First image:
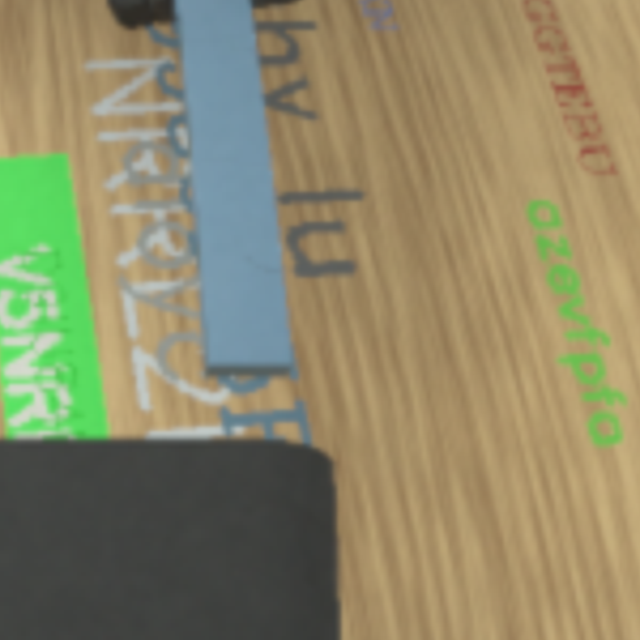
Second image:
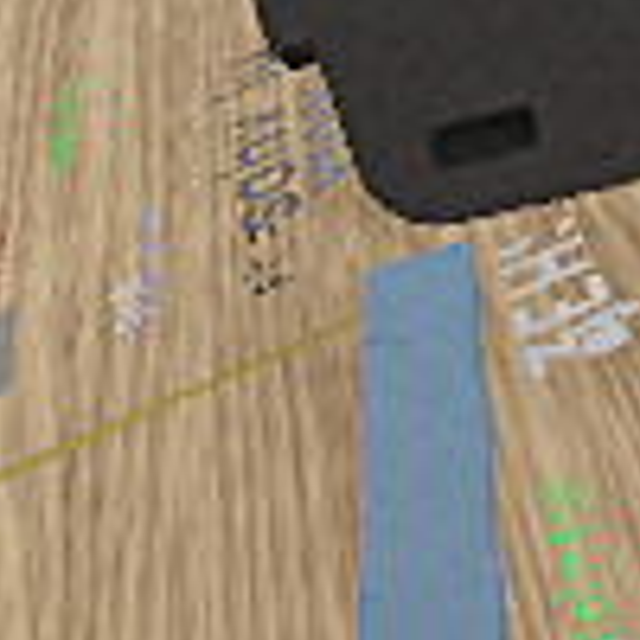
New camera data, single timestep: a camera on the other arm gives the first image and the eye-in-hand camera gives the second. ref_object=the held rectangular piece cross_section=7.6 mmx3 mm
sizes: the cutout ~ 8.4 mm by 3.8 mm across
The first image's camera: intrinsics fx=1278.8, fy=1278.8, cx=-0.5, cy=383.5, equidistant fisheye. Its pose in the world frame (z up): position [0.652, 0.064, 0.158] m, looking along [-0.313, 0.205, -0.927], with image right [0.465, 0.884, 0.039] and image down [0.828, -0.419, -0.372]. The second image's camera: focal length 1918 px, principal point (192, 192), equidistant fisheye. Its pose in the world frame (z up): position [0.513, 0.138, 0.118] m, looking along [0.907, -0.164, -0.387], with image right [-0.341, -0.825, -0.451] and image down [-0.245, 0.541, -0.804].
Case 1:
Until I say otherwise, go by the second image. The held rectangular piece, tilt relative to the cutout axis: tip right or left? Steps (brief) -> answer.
Tip at (420, 273)
30 mm back along its center line: (431, 546)
If it were straight, that would be at (409, 549)
The difference has a component of 21.3 px right
At about 17.62 px/mm, that's 21.3 / 17.62 = 1.2 mm
Its tail end leans asin(1.2 / 30) = 2° that way, so its tip points left
=> left
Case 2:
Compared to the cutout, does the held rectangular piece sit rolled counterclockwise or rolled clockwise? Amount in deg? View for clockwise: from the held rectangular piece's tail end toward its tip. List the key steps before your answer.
Across its tip, its midline runs from (369, 289) to (472, 256)
Matched to the cutout, that would run from (367, 286) to (473, 259)
So it's rolled about 4° counterclockwise
=> counterclockwise, 4 degrees
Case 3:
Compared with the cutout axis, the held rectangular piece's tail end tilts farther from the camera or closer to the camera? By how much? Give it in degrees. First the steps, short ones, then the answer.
Tip at (420, 273)
30 mm back along its center line: (431, 546)
If it were straight, that would be at (409, 549)
The difference has a component of 2.8 px closer to the camera
At about 13.51 px/mm, that's 2.8 / 13.51 = 0.2 mm
Its tail end leans asin(0.2 / 30) = 0° that way
=> 0 degrees
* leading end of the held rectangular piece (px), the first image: (248, 371)
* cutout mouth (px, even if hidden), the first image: (191, 516)
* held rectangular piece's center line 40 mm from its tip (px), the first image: (214, 17)
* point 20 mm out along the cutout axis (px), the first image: (189, 301)
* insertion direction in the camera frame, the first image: [-0.04, 0.93, -0.38]
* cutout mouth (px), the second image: (483, 138)
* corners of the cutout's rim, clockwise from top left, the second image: (422, 129), (531, 103), (543, 146), (436, 172)
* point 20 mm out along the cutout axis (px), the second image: (487, 278)
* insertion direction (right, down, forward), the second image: [0.12, -0.49, 0.87]
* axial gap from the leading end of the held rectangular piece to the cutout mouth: 14.0 mm
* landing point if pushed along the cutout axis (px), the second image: (423, 176)
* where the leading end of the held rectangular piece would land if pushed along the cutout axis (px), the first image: (252, 523)
